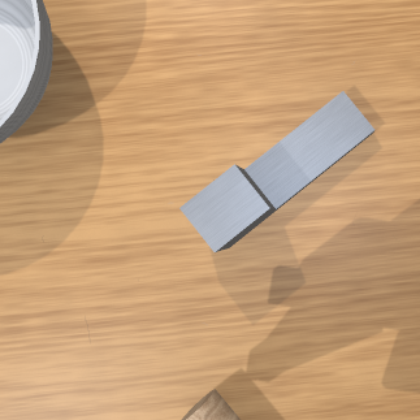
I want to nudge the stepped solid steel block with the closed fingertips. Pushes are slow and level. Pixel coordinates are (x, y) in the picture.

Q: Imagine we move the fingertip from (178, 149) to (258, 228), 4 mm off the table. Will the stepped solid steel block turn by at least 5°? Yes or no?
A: Yes
